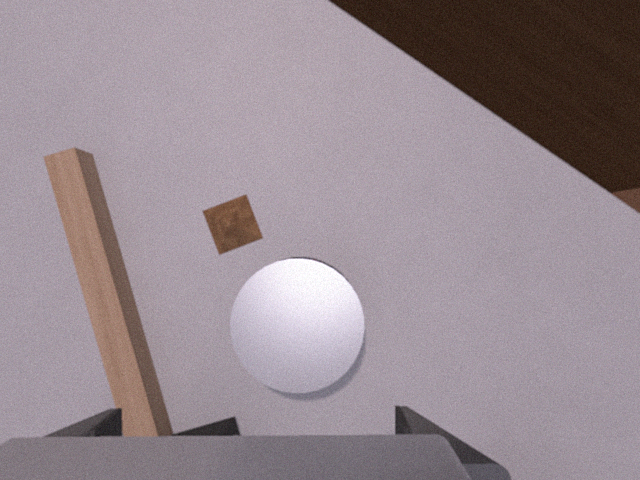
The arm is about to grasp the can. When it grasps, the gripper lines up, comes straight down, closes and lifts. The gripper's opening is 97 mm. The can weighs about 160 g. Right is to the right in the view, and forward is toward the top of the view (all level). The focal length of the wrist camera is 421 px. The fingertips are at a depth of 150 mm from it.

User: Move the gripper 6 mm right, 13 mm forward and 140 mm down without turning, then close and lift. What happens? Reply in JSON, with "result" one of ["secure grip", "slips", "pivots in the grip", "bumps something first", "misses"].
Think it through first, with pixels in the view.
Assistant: Open fingertips: (228, 319) and (369, 318)
Their height above the table: 11 mm
Way in: clear.
The fingers overlap it by 24 mm from their tips.
Width at the pads: 84 mm
Once gripped, the pads press on it head-on.
Weight: about 160 g
Center of mass: (298, 320), 1 mm horizontally from the middle of where it's gripped
The pads can hold that.
Answer: {"result": "secure grip"}

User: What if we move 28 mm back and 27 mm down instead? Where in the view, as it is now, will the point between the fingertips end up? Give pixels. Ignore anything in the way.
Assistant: (268, 467)

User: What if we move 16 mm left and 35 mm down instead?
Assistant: (234, 392)

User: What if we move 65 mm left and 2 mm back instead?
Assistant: (77, 431)

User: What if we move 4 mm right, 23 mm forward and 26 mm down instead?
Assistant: (278, 344)

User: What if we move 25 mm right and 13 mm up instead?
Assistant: (330, 446)

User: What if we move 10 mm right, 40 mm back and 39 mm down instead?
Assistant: (294, 479)

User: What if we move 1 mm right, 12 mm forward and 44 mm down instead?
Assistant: (276, 360)

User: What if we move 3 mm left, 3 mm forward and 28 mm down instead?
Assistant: (262, 392)
